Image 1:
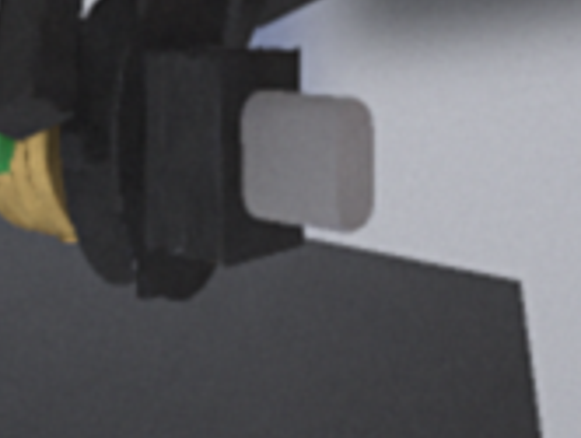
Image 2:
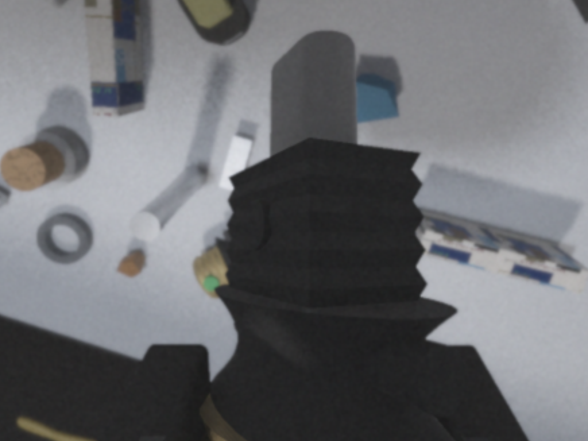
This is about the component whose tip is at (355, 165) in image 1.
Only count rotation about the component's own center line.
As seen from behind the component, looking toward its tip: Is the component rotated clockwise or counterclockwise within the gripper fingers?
clockwise

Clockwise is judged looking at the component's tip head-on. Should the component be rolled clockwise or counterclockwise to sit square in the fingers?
clockwise

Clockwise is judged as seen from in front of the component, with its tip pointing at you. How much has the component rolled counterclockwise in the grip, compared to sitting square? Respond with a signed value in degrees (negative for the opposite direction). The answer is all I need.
28
